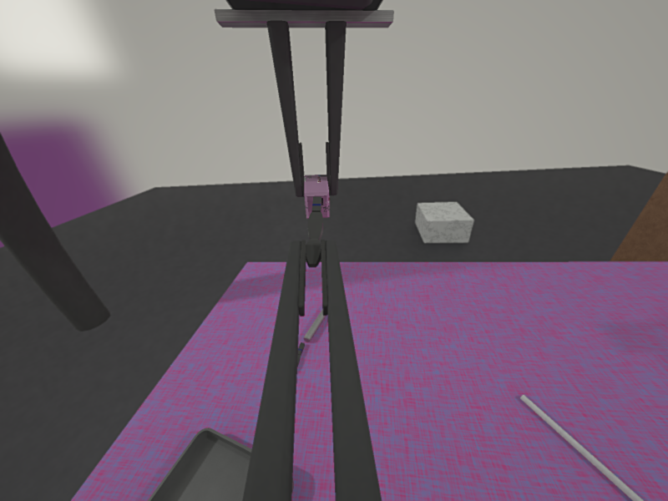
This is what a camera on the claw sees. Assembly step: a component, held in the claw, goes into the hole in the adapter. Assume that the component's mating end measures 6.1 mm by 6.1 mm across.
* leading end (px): [317, 200]
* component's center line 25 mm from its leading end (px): [316, 218]
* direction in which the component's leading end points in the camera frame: [-0.01, -0.66, 0.75]
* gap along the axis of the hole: 1.2 mm
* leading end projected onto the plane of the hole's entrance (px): [317, 199]
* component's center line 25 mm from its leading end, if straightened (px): [318, 218]
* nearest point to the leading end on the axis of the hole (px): [319, 203]

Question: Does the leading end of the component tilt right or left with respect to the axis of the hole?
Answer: right

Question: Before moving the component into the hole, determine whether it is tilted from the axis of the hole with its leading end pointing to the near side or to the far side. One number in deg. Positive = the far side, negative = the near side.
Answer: -1

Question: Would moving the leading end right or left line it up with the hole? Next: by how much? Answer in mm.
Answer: 0.9 mm right

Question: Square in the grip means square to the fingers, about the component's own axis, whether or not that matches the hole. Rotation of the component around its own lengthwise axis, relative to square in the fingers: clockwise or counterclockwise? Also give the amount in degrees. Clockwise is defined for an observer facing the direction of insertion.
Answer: Unclear from this view: somewhere between 9° clockwise and 24° counterclockwise. A closer look or another angle would help.

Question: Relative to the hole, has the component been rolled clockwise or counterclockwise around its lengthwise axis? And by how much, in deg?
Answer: Hard to tell from this view: somewhere between 11° clockwise and 22° counterclockwise. I'd look again from closer, or from another side.

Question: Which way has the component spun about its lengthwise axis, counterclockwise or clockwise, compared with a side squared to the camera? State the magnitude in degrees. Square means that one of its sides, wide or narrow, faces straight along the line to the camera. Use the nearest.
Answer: Unclear from this view: somewhere between 18° clockwise and 16° counterclockwise. A closer look or another angle would help.

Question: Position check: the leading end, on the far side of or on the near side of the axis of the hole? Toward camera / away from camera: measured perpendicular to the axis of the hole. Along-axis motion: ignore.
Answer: near side

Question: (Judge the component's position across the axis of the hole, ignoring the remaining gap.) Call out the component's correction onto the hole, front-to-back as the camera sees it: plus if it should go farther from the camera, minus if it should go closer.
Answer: +2.6 mm
